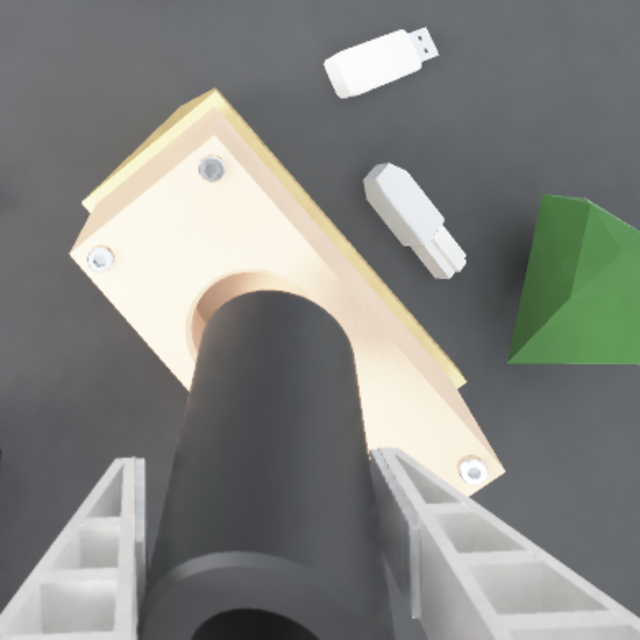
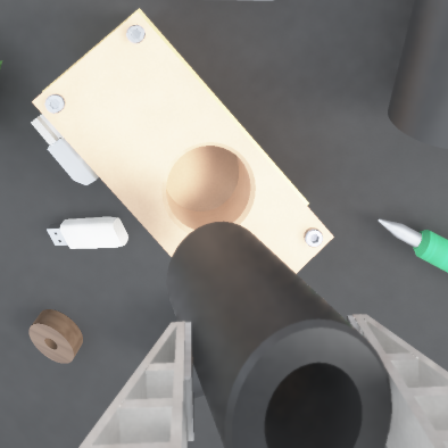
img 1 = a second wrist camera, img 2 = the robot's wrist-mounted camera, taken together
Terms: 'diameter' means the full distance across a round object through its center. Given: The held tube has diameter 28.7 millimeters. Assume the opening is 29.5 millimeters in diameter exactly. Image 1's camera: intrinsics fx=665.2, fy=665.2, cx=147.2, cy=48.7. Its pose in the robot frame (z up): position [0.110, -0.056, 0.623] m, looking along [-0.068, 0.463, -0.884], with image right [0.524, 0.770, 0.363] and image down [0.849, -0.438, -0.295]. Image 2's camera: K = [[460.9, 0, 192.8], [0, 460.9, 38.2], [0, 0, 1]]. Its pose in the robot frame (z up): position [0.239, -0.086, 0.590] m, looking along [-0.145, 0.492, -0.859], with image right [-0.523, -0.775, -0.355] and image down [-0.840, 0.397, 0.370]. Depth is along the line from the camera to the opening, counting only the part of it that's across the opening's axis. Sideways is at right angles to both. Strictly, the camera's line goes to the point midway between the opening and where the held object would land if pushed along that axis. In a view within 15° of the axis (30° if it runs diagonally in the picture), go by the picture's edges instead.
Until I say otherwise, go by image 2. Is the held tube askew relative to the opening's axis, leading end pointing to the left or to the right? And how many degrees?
Left, 7°

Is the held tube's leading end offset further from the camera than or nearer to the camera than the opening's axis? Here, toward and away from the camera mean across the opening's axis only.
Further

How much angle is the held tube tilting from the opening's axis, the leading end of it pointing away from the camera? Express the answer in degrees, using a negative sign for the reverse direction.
1

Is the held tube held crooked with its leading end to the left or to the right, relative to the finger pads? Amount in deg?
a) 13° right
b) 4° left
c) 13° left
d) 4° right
c

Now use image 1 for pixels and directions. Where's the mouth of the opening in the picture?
(253, 334)

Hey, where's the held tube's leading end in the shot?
(275, 360)

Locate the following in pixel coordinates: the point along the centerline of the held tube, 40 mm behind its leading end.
(267, 554)

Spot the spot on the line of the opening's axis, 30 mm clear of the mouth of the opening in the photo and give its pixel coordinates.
(262, 416)

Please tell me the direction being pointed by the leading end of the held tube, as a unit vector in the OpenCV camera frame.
[0.21, -0.17, 0.96]

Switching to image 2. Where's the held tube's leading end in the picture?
(219, 276)

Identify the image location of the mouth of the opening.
(209, 189)

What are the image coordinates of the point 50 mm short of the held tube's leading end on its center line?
(302, 400)

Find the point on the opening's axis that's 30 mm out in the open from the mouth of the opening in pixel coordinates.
(224, 222)

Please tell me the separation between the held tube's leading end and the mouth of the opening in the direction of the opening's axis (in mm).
32.8 mm

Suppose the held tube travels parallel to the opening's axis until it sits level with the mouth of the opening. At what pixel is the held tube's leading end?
(203, 229)

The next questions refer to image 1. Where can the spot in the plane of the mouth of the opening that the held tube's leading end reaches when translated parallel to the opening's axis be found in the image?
(262, 281)

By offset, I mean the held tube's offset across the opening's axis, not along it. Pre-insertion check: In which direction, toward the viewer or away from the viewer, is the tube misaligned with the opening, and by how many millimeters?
Toward the viewer, 12.8 mm

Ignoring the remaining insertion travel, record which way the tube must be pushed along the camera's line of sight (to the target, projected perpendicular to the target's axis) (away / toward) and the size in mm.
Away, 12.8 mm
